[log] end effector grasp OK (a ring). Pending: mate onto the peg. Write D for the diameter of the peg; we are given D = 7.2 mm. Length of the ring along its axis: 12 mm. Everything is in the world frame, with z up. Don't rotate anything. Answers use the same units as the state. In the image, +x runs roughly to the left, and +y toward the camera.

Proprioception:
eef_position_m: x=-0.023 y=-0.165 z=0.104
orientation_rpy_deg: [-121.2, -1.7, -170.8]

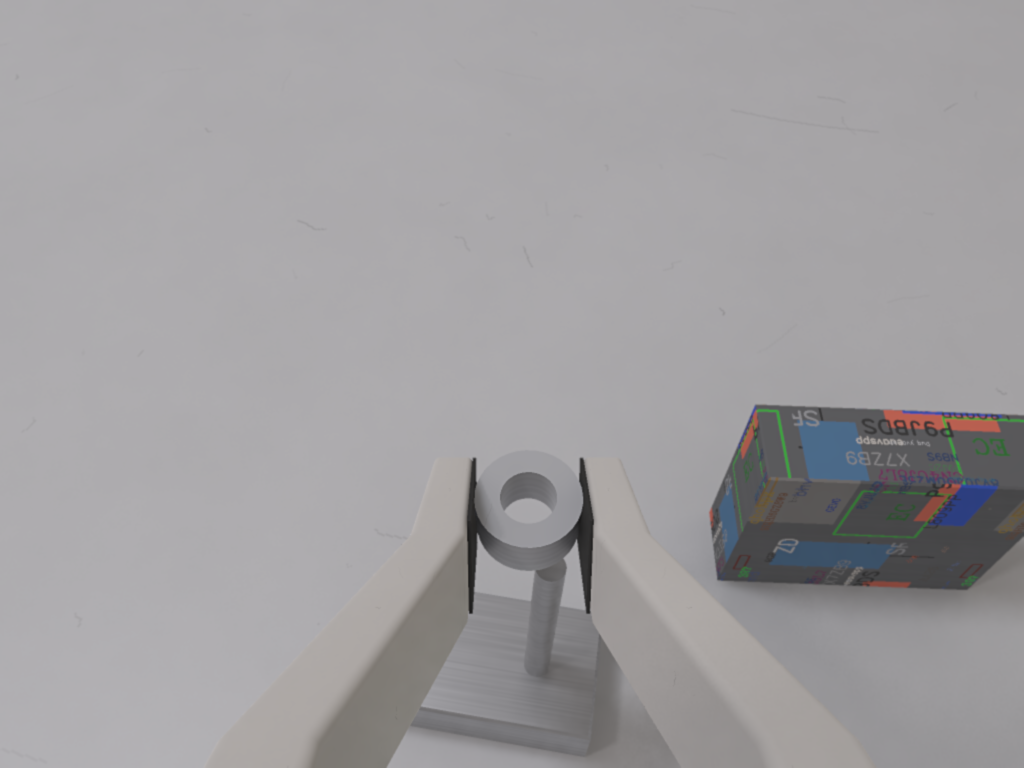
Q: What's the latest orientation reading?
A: [-121.2, -1.7, -170.8]
